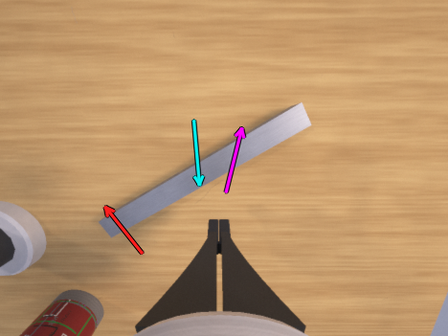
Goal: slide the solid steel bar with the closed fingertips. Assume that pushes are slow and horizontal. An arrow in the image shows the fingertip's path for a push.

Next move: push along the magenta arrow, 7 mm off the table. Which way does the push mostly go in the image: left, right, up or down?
up

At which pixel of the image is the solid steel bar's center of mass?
[198, 174]

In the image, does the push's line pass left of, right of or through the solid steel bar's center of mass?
Right of it

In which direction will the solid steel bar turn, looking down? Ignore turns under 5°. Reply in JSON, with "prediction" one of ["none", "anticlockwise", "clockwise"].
{"prediction": "anticlockwise"}
